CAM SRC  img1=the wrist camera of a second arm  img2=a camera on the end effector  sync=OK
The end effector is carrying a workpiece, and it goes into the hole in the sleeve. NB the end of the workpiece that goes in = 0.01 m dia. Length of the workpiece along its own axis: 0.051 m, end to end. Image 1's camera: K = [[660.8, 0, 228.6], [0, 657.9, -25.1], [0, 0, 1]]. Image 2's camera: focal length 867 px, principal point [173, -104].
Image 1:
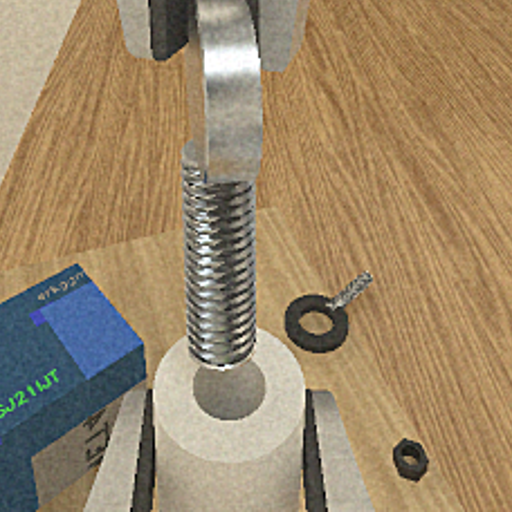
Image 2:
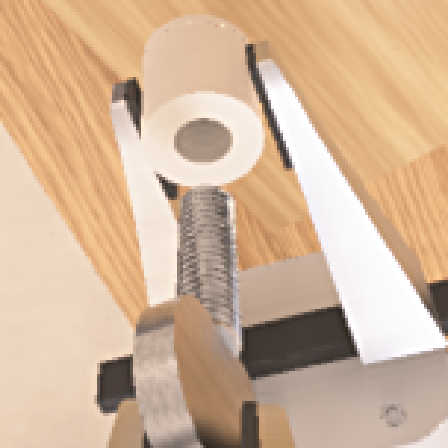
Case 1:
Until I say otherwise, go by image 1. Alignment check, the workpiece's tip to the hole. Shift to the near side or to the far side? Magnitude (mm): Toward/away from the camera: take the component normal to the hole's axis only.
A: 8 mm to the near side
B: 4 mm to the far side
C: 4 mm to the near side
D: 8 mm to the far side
B
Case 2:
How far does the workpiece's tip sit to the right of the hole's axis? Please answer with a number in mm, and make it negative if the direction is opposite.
-1
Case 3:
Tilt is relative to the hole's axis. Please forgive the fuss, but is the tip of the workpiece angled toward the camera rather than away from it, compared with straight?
Yes
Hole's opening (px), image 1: [229, 385]
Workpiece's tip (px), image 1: [221, 345]
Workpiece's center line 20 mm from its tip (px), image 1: [219, 217]
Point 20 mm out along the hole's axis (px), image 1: [229, 281]
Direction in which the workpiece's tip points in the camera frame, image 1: [0.02, 0.98, 0.21]
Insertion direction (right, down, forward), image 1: [0.00, 0.94, 0.33]
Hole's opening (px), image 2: [203, 141]
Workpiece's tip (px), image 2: [207, 205]
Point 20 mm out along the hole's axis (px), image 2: [209, 226]
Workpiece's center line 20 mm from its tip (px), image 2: [206, 293]
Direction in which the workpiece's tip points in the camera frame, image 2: [0.04, -0.35, 0.94]
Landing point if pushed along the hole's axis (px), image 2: [203, 156]
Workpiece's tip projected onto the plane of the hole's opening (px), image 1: [222, 407]
